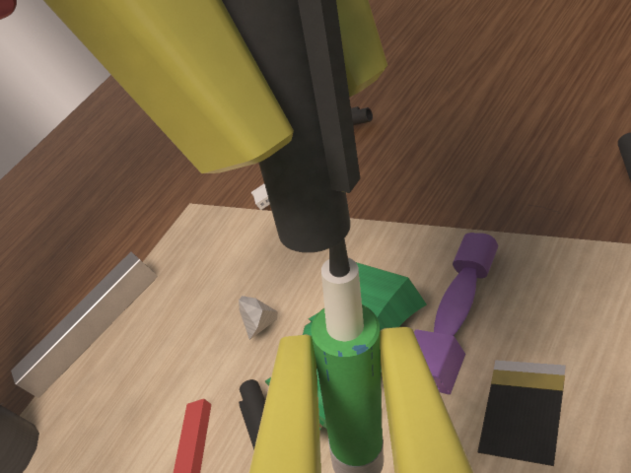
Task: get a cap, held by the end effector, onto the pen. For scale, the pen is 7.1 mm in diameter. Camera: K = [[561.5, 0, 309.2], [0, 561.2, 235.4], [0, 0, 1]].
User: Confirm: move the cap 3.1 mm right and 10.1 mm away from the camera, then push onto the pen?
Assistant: Not yet. Tilt the cap's tail end 4 degrees right and 4 degrees towards the camera, pivoting on its leading end. Then make that move, and slide it straight on.

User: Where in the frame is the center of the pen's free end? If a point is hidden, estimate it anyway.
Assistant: (335, 224)

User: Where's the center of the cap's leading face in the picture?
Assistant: (314, 229)

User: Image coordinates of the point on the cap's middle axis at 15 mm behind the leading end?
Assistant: (294, 133)

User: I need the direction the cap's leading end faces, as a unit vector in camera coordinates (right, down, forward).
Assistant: [0.17, 0.75, 0.63]

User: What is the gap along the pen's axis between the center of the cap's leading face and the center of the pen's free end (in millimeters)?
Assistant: 8.7

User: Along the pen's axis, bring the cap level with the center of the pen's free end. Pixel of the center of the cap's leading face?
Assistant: (320, 273)
